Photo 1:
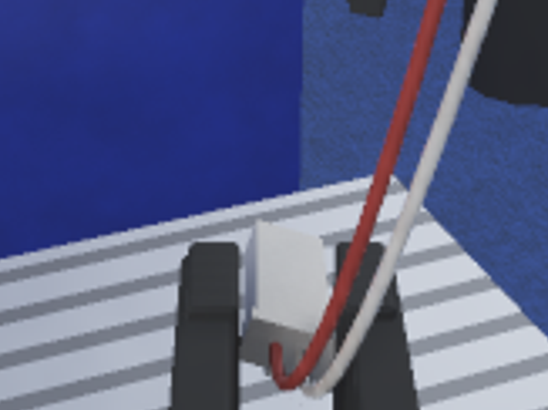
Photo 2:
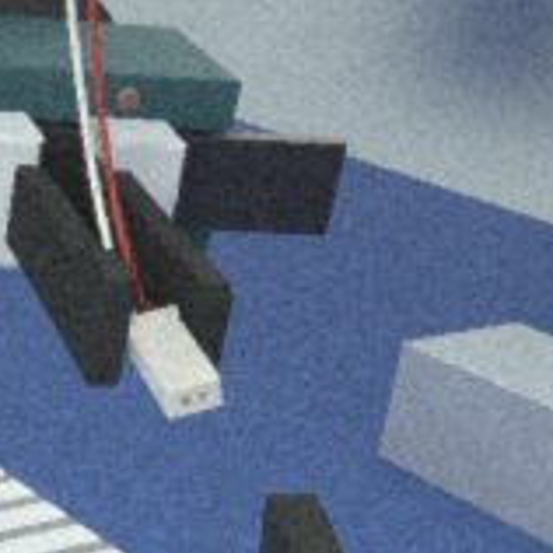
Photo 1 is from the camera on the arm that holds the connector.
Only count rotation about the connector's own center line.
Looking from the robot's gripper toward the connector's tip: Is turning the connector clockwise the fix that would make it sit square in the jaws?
No
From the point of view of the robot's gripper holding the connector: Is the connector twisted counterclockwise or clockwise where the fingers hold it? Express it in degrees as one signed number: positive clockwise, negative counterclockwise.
18
